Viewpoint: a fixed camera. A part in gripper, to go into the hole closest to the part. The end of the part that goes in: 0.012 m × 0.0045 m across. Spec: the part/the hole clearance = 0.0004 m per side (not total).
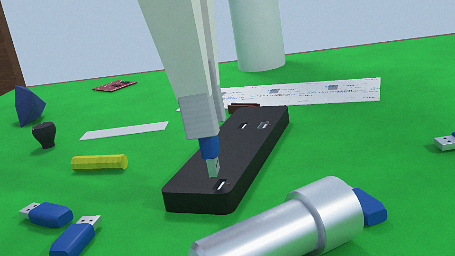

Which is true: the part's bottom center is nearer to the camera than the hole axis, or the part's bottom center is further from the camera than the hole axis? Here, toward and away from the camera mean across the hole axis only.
Nearer
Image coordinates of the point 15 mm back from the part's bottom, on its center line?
[210, 148]
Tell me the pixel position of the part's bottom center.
[214, 172]
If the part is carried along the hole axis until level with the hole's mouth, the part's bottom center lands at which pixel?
[217, 186]
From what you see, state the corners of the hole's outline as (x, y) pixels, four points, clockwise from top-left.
[219, 179], [227, 179], [219, 189], [211, 189]
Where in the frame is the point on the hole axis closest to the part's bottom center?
[217, 170]
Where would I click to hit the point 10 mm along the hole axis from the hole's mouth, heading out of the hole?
[216, 168]
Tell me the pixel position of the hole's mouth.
[219, 184]
